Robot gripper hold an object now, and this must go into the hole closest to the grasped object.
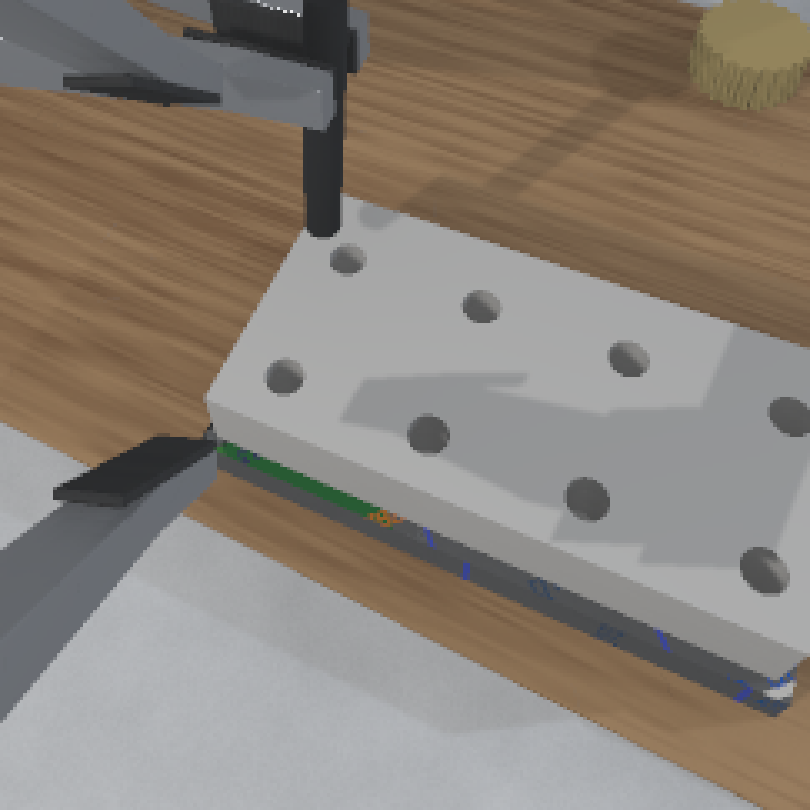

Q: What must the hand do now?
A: Swing the object's top 4° to the left and 3° nearer to the camera, pivoting on its tip. Move the object 5.2 mm to the right and 2.9 mm nearer to the camera. Then slide it straight in.
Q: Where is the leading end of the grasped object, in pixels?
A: (322, 224)
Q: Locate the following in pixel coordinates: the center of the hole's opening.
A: (347, 259)
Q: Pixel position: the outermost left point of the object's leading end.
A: (304, 224)
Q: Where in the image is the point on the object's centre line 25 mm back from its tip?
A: (323, 150)
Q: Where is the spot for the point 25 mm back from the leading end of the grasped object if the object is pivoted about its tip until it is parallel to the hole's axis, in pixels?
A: (315, 154)
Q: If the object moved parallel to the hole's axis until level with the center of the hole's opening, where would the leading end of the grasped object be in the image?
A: (325, 251)
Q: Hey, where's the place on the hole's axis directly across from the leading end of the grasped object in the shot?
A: (345, 232)
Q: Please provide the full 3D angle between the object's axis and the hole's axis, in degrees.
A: 5
